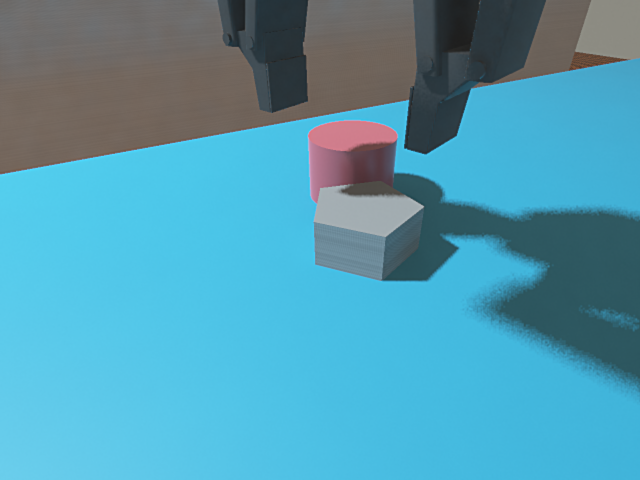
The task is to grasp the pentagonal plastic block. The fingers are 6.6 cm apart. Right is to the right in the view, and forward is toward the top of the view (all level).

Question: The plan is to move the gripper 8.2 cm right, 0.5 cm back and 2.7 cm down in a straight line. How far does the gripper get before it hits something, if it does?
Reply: All the way
